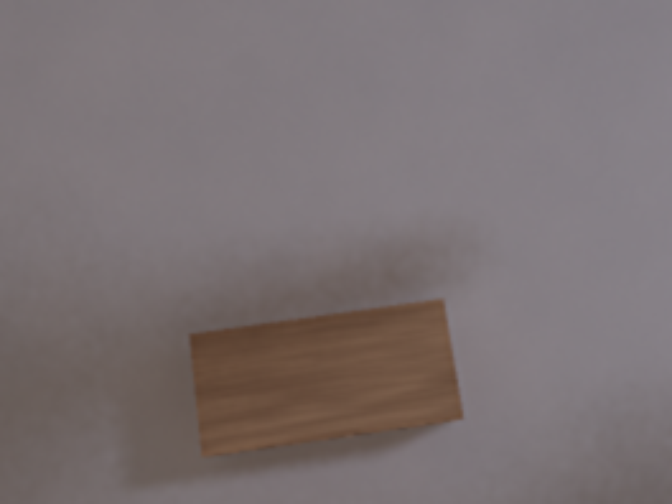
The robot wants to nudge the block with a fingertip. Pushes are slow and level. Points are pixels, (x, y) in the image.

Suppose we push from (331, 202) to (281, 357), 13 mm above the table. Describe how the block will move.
It slides, and turns counterclockwise by about 20° (seen from above).
